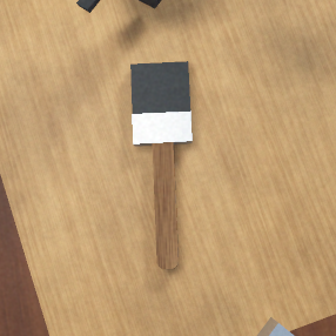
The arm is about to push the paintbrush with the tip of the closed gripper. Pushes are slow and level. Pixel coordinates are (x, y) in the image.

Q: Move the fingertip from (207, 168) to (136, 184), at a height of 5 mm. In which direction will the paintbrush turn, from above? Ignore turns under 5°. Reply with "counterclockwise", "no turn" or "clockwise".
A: clockwise
